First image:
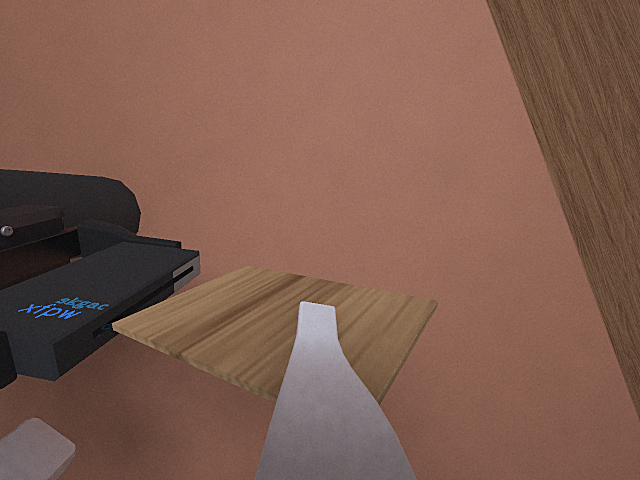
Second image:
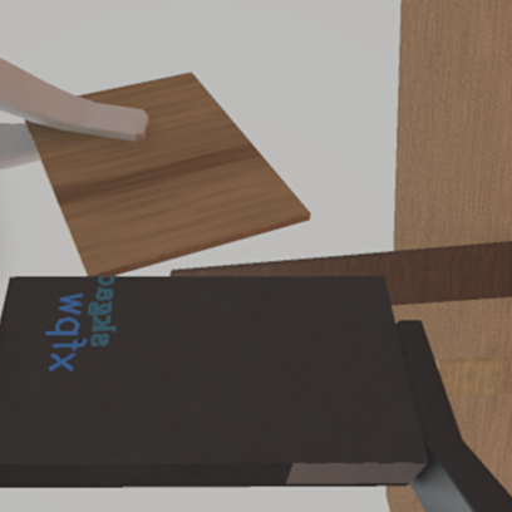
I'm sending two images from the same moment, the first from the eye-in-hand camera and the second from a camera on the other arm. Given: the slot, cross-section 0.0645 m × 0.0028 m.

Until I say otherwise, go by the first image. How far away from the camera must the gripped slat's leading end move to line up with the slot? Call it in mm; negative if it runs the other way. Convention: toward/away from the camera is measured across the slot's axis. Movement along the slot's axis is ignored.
3.4
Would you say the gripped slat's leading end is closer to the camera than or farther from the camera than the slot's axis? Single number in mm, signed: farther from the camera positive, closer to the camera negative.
-3.4
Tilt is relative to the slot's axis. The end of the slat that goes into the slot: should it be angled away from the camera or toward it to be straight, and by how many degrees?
Toward the camera, 22°
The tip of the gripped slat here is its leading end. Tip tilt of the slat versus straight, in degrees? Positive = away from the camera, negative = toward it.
+22°
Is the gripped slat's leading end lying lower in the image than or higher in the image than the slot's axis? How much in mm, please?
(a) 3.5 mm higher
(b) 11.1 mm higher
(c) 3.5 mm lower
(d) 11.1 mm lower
a
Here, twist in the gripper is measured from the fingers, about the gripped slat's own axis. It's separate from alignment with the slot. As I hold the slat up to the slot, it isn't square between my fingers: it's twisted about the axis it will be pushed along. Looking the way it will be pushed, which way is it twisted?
Counterclockwise
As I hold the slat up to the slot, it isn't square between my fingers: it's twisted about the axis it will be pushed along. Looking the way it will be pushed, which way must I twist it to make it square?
Clockwise
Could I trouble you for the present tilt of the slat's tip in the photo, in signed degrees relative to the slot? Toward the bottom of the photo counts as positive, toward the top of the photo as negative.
-5°
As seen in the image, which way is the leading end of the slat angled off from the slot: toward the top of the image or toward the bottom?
top
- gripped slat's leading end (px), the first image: (191, 291)
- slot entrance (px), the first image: (153, 294)
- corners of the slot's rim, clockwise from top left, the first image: (92, 332), (193, 265), (193, 270), (93, 339)
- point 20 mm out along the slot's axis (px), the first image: (196, 300)
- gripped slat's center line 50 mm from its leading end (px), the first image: (288, 317)
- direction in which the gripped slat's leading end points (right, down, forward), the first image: [-0.85, -0.10, 0.52]
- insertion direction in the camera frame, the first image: [-0.98, -0.10, 0.16]
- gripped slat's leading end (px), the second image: (205, 247)
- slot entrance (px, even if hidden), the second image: (211, 291)
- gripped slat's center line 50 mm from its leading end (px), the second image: (145, 150)
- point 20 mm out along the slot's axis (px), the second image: (209, 231)
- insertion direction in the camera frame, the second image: [0.01, 0.83, -0.55]
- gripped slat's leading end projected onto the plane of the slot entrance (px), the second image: (206, 303)
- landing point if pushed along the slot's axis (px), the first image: (150, 285)
